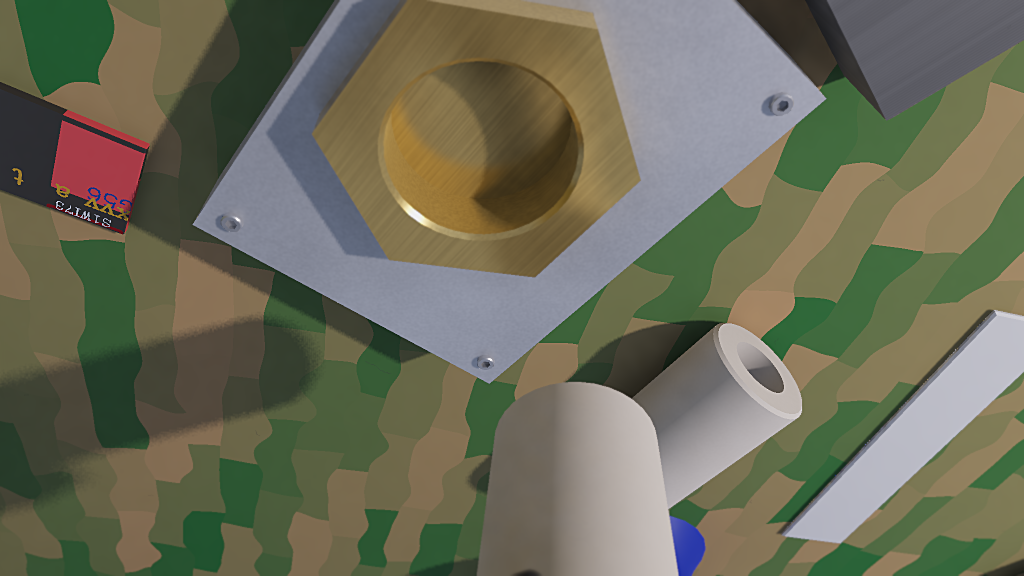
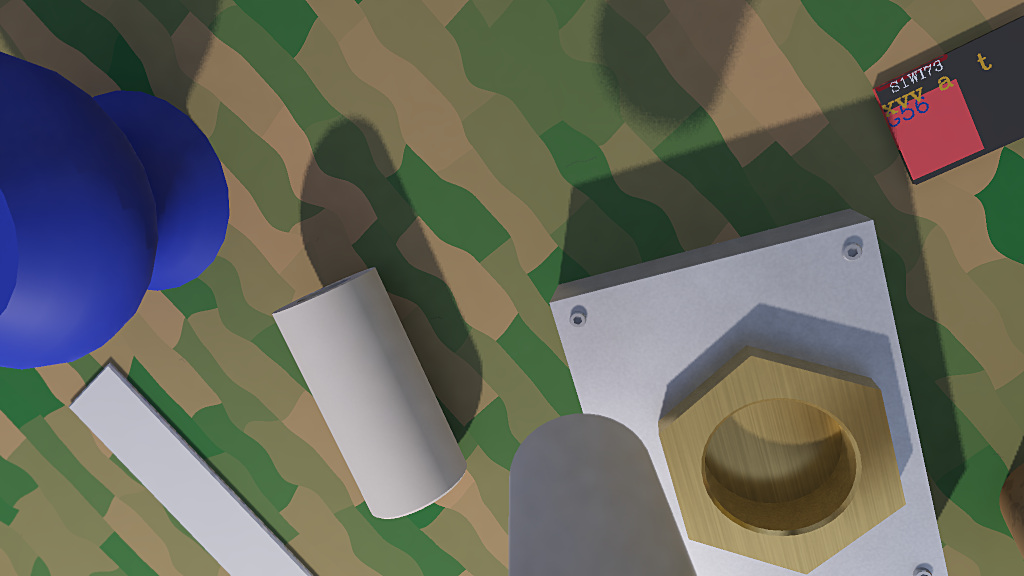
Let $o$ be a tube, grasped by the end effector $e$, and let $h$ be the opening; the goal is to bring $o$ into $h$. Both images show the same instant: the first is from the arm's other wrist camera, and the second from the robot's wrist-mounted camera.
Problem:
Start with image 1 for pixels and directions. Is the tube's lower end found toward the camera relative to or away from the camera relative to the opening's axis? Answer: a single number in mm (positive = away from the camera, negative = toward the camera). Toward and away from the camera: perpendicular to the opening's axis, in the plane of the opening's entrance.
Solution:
41.6

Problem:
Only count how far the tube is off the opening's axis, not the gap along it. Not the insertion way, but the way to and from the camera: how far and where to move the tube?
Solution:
41.6 mm closer to the camera

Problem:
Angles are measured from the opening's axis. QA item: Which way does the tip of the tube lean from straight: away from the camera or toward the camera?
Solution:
The tip leans 9° away from the camera.

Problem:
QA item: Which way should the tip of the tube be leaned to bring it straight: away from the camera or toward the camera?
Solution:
The tip should be leaned 9° toward the camera.

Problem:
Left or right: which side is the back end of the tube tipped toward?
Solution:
Left
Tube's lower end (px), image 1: (575, 445)
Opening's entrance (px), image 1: (481, 157)
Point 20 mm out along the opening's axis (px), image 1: (480, 227)
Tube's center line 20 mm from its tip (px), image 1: (576, 540)
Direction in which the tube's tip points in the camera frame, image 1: [0.07, -0.52, 0.85]
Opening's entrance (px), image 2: (779, 468)
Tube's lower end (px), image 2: (581, 480)
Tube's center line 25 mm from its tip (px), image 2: (596, 561)
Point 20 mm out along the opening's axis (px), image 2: (798, 518)
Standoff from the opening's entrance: 28.6 mm
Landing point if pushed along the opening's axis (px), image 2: (592, 417)
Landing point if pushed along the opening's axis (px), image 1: (561, 331)

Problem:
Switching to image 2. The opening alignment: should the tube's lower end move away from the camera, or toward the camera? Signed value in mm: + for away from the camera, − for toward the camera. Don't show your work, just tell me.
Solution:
15.7

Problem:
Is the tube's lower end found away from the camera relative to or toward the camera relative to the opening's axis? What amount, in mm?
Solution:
Toward, 15.7 mm

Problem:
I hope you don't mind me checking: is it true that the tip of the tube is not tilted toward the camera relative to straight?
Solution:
No

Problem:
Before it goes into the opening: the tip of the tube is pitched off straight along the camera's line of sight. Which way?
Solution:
Toward the lens
